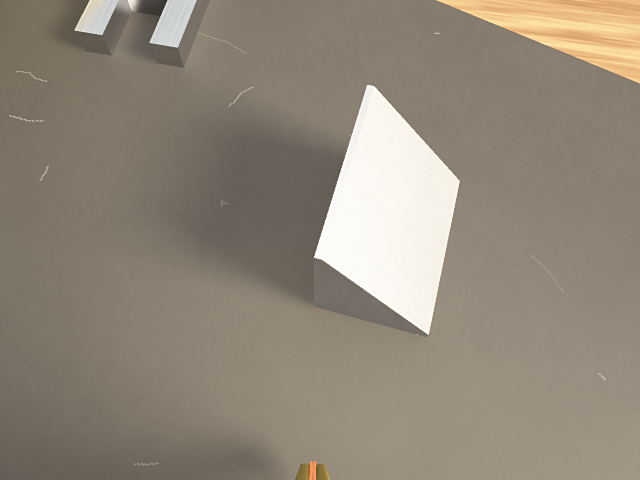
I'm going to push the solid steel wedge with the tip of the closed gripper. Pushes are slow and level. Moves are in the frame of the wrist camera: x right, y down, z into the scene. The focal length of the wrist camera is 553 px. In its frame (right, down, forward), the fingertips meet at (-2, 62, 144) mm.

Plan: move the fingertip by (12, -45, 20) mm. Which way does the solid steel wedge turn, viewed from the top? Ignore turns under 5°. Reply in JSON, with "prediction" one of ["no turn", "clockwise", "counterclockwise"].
{"prediction": "no turn"}
